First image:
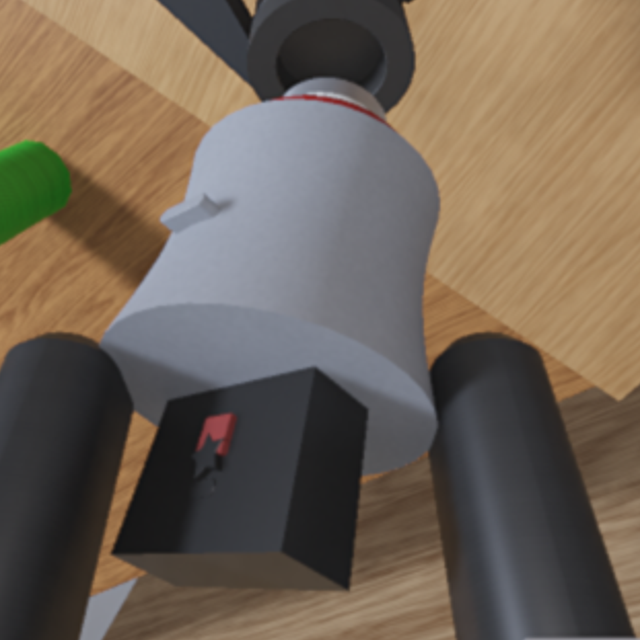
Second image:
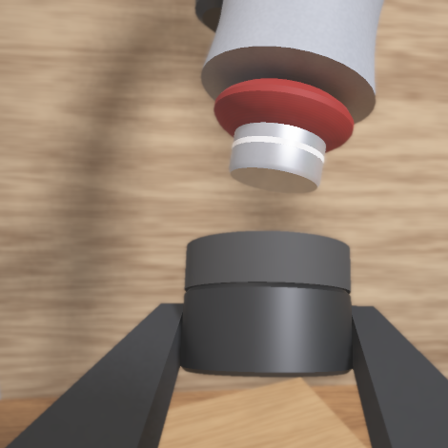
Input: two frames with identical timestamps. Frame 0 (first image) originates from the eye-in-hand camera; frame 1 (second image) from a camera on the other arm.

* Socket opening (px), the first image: [331, 68]
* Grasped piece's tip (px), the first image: [332, 121]
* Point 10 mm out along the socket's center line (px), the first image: [332, 97]
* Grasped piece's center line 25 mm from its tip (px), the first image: [306, 225]
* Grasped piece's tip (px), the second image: [273, 181]
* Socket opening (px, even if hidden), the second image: [268, 250]
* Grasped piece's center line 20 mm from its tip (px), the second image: [287, 95]
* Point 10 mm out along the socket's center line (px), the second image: [269, 205]
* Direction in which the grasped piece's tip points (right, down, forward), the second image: [-0.16, 0.98, -0.08]
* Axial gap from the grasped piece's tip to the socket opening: 16 mm
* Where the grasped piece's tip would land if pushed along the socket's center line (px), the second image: [272, 251]
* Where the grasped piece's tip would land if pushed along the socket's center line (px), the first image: [329, 73]

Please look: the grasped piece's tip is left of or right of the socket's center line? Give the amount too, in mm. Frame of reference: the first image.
0 mm

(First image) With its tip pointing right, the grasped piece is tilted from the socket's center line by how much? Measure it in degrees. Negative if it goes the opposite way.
10

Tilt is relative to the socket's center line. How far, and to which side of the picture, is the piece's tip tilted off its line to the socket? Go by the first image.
10° to the right

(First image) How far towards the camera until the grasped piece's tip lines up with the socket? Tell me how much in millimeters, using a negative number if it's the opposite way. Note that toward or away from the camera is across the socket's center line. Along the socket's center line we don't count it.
1

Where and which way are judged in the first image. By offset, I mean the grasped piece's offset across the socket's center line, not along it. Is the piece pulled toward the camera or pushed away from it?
pushed
